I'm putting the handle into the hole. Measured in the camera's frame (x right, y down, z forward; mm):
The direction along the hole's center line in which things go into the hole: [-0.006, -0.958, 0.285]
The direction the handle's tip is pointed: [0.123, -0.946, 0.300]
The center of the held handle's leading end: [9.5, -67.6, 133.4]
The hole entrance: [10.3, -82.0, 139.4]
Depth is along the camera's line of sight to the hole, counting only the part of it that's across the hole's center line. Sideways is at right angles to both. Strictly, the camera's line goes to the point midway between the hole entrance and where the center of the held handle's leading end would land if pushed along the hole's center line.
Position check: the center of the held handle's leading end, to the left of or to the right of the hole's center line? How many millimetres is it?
left, 0.7 mm
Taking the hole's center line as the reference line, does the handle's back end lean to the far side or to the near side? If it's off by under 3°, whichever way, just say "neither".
neither
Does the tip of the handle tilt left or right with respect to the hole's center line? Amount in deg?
right, 7°
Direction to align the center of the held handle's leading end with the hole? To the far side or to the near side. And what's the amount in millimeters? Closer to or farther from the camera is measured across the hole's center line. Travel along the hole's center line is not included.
far side, 1.7 mm
